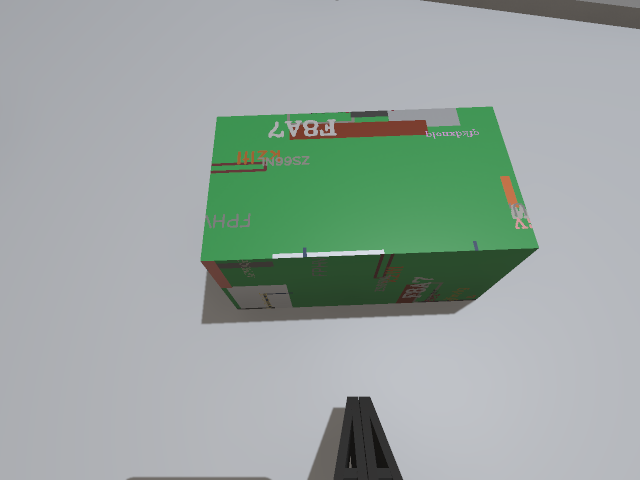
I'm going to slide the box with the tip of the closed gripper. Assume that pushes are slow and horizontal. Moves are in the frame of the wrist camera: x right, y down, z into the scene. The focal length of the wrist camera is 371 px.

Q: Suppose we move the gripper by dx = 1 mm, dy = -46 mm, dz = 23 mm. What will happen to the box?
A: It slides along with almost no turn.

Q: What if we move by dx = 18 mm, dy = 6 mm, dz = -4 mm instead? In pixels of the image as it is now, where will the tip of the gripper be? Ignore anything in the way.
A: [418, 441]

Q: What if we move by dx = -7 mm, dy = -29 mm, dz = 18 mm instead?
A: [331, 308]
